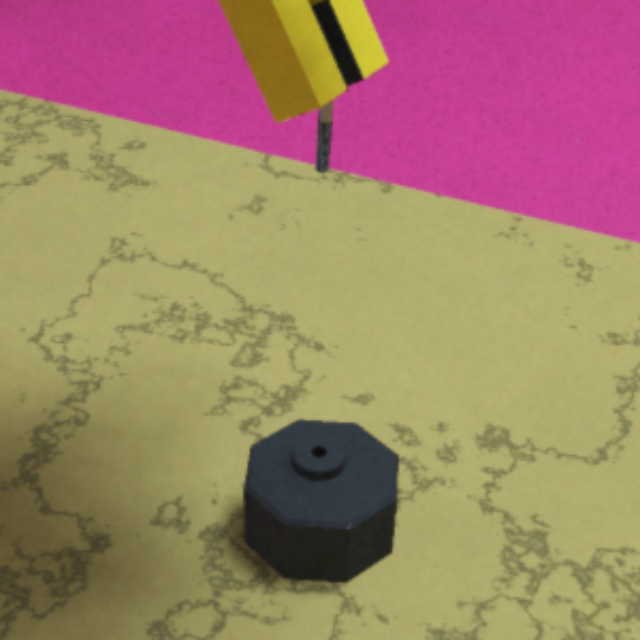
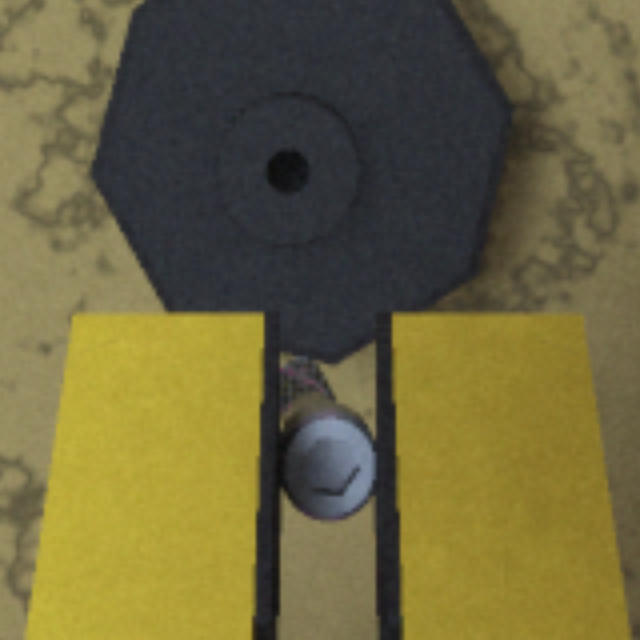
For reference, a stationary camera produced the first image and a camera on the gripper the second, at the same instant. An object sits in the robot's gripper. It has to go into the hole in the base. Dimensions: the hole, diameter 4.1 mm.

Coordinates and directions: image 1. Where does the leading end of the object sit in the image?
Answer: [322, 169]

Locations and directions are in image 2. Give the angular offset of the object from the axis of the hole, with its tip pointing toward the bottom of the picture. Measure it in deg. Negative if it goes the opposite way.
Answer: 4.8

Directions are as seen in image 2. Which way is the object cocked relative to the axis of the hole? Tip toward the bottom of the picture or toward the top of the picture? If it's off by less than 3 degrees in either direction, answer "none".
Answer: down

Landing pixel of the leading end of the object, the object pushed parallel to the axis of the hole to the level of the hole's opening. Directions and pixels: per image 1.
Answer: [313, 456]

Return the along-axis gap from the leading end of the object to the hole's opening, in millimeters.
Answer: 81.1

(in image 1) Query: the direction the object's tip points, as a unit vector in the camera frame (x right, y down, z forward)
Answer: [-0.05, 0.68, 0.73]

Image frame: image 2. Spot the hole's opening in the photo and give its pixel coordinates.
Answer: [287, 172]

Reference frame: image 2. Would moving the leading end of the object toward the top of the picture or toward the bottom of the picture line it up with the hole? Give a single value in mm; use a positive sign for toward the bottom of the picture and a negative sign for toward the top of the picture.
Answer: -0.1

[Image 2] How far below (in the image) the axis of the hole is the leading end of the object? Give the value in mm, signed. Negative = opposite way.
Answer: 0.1

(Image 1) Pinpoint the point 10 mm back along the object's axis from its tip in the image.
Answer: [324, 127]

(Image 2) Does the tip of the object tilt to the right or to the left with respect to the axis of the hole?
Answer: left

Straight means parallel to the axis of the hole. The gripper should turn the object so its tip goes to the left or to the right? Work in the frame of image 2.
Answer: So the tip goes to the right.

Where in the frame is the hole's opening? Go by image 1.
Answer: [319, 451]

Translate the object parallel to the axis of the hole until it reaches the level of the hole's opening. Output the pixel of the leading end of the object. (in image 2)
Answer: [311, 172]

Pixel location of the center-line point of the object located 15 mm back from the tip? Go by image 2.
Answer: [317, 433]

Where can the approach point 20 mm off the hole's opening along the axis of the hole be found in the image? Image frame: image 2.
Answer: [283, 206]

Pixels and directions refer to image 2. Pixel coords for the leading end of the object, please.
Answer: [299, 385]

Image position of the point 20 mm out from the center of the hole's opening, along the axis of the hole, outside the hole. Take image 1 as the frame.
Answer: [321, 390]

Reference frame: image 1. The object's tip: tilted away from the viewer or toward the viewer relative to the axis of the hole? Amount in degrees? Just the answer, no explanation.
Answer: 6.0 degrees away
